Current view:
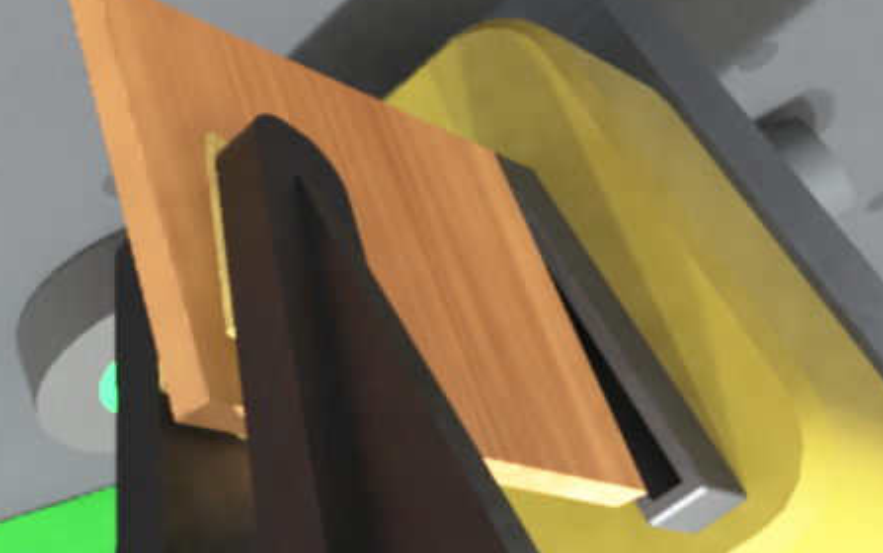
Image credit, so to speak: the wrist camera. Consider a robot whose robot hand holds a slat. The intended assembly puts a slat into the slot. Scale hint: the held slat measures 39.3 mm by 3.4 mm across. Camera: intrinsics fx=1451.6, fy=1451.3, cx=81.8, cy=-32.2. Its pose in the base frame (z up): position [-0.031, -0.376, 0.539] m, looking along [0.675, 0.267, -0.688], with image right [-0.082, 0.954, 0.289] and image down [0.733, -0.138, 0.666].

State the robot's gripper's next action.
Roll the slat 8° counterclockwise, as seen from its tail end. Then push it straight in.

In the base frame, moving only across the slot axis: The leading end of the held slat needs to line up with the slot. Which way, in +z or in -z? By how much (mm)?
0 mm

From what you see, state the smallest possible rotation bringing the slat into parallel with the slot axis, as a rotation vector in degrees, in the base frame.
[0, 0, 0]

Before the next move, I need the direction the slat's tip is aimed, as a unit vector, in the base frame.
[0.59, 0.81, 0.00]

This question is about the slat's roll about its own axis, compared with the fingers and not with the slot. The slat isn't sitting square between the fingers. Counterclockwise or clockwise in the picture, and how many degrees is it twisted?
Clockwise, 8°

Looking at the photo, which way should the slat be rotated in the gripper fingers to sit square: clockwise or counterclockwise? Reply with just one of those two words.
counterclockwise
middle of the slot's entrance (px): [562, 321]
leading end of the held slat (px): [551, 315]
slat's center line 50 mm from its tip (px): [240, 211]
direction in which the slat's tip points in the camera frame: [0.72, 0.32, 0.61]
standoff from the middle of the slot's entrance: 2 mm
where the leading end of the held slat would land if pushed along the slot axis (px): [562, 319]
